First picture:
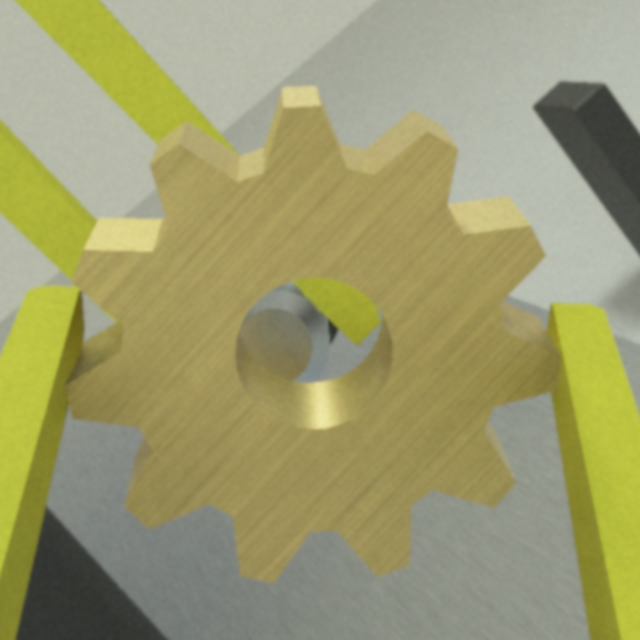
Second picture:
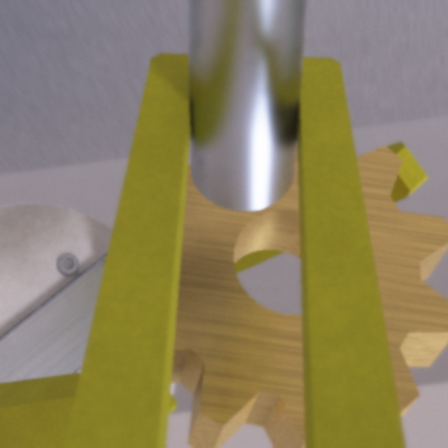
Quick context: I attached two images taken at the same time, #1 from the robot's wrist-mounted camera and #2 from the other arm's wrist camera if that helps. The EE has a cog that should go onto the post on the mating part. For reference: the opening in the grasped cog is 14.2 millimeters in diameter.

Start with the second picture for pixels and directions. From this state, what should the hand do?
Tilt the cog's rear end 8° to the right and 10° toward the viewer, pivoting on its leading end. Shift the cog 6.2 mm to the left. Then guide it straight on.
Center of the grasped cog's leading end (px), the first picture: [310, 314]
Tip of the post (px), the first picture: [273, 347]
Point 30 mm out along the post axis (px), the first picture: [263, 378]
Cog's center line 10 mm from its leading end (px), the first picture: [313, 345]
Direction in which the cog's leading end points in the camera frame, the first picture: [-0.05, -0.21, 0.98]
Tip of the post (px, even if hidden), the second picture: [242, 178]
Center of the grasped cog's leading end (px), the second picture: [289, 260]
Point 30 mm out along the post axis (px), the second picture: [239, 317]
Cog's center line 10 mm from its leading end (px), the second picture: [275, 291]
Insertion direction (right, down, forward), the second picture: [0.01, -0.74, -0.67]
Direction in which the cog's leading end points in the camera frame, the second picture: [0.14, -0.60, -0.79]
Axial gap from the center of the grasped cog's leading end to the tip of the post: 15.7 mm
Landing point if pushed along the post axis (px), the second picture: [294, 183]
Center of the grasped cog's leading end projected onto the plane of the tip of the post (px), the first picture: [310, 304]
